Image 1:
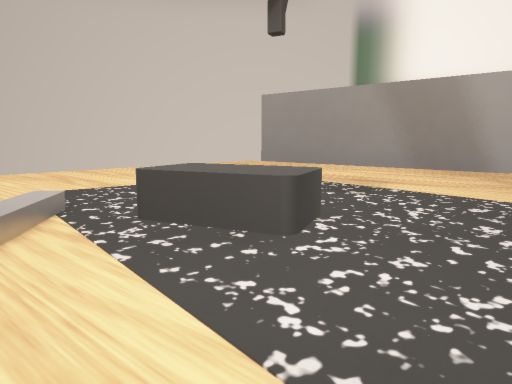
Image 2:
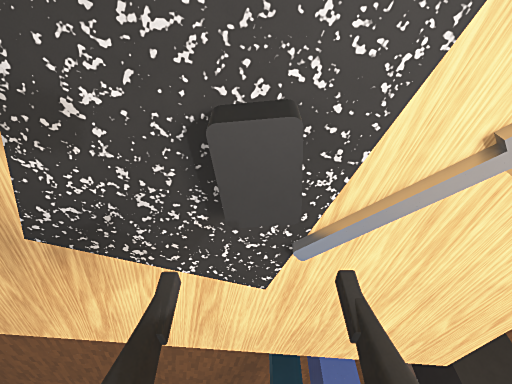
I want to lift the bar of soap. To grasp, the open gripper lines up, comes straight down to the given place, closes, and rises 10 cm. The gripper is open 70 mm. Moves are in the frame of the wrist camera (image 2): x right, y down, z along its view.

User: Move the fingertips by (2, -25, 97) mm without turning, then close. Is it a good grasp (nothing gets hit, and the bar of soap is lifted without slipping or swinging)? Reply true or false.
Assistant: true
